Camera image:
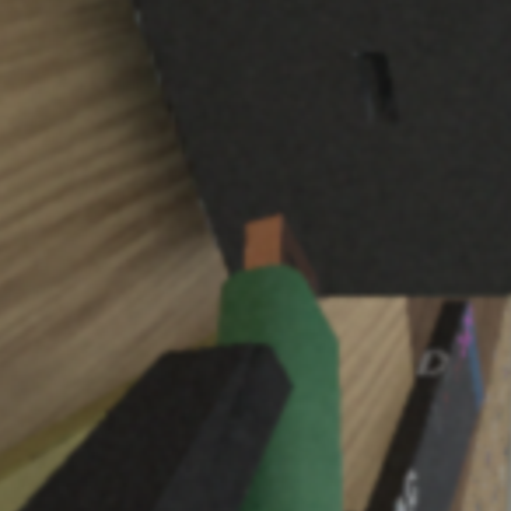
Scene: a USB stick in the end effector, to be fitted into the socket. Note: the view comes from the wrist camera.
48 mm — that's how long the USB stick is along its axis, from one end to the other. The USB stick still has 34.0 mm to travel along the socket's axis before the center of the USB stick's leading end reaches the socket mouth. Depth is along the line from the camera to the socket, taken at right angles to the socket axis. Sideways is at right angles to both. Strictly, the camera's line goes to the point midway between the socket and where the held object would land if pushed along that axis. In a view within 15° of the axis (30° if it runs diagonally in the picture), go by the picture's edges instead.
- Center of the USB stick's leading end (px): (283, 251)
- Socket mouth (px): (377, 88)
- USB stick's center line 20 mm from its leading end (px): (280, 363)
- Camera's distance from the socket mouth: 18.5 cm
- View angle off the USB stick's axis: 41°
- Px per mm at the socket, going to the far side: 5.5
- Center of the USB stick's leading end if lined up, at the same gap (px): (313, 219)
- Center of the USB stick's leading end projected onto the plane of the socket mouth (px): (351, 117)

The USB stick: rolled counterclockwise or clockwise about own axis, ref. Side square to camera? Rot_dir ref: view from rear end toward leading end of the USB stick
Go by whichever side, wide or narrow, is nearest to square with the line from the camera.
Counterclockwise

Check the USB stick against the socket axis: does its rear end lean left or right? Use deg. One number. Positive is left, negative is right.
-16

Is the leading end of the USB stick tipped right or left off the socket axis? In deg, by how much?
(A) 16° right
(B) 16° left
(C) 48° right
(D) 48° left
B

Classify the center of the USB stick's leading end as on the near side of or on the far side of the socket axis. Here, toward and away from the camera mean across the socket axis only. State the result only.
Far side

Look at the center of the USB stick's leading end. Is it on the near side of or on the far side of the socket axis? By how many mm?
6.9 mm to the far side
